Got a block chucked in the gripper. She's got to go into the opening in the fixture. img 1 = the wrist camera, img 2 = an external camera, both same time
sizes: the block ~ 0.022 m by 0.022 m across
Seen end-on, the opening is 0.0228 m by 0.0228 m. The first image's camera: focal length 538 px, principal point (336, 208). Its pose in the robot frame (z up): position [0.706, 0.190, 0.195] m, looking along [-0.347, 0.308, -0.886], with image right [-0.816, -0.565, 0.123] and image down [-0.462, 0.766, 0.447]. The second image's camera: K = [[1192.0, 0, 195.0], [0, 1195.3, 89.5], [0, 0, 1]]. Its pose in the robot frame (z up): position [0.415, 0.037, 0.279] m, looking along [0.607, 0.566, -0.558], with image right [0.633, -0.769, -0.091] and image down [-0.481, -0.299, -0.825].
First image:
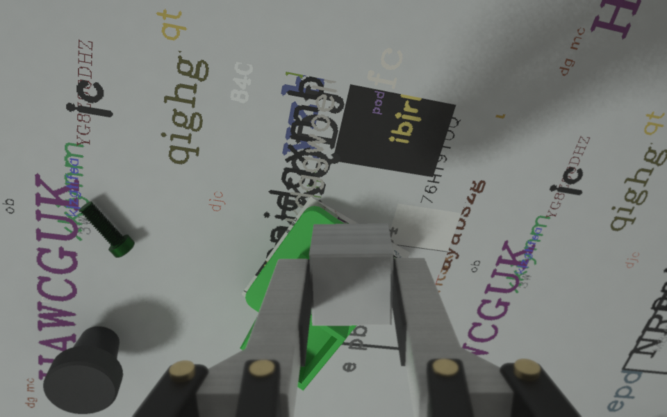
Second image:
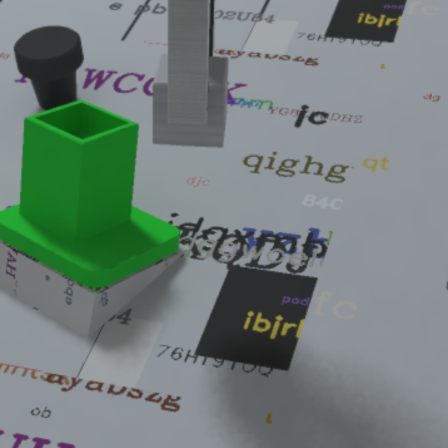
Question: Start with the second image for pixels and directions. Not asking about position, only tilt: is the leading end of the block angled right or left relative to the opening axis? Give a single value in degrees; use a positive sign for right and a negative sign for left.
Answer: 4.8
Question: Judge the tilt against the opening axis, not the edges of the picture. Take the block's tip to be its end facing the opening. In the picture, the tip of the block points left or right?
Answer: right
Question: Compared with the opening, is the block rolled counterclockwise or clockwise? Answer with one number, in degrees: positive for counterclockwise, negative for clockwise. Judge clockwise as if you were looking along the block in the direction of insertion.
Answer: 35.5
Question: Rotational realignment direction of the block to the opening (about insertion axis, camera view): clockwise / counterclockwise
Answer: clockwise
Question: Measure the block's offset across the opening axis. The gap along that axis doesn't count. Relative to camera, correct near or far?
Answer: Far
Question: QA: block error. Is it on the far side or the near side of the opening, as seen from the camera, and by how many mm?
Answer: Near side, 25 mm
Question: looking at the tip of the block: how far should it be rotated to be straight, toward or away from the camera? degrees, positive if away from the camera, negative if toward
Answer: -5.6°
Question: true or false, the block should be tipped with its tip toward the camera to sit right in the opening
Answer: true
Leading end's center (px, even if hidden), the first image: (351, 256)
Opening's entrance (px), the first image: (292, 343)
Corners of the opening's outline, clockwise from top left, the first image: (282, 301), (337, 339), (301, 383), (248, 348)
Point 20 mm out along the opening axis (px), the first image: (279, 377)
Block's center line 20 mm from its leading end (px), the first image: (351, 289)
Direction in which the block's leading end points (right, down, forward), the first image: [0.02, -0.36, 0.93]
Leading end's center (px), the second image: (190, 130)
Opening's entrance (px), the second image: (82, 120)
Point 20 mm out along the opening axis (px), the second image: (86, 65)
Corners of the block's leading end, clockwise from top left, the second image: (161, 113), (224, 116), (221, 147), (154, 144)
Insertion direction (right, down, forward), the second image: [-0.10, 0.93, 0.36]
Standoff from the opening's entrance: 10 mm
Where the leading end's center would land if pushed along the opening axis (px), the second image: (187, 159)
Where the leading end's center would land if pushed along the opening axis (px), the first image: (354, 244)
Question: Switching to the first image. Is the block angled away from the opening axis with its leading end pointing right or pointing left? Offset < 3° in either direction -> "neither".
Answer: Left
